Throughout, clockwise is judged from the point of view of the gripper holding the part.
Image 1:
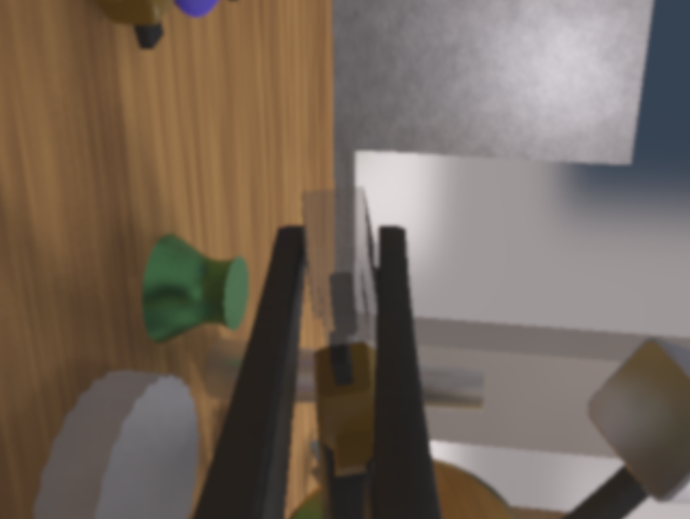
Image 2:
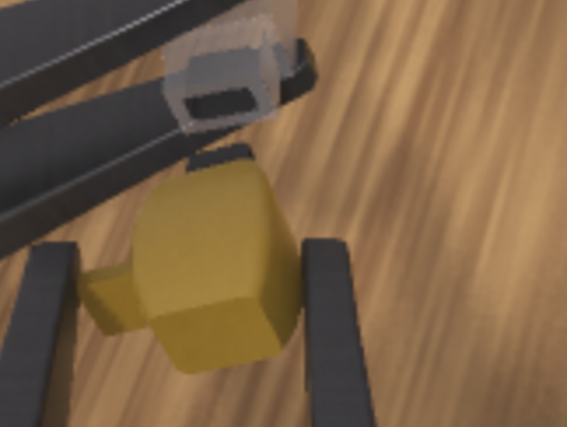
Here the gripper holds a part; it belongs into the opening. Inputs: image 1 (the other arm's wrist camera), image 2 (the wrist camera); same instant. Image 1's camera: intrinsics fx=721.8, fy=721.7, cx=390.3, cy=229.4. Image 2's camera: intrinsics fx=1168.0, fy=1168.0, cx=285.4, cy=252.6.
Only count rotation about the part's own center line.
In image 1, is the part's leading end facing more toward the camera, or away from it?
toward
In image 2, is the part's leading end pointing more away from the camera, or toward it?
away
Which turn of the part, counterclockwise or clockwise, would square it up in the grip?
clockwise
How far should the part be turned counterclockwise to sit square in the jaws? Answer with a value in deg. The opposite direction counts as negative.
-18
